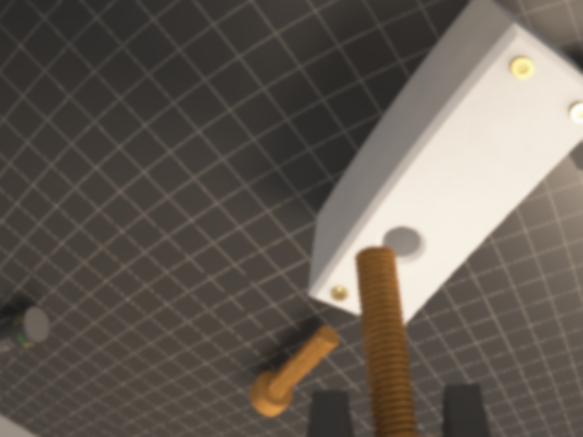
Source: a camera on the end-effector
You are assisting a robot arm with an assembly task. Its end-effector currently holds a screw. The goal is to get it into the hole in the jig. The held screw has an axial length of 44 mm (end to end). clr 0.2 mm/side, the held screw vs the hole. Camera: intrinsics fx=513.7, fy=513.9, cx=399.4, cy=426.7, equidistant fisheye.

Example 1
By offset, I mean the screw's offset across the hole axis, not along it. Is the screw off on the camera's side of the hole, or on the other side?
the camera's side
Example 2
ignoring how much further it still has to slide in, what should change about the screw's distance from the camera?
make it farther
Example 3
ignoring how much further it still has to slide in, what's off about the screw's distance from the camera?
it's too close
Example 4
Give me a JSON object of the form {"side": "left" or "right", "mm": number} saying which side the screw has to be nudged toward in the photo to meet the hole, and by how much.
{"side": "right", "mm": 5.3}
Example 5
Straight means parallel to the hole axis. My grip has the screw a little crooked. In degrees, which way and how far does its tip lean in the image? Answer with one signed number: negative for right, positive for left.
4°
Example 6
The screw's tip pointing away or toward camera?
toward
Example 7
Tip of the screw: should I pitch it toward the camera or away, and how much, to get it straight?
Away, 21°
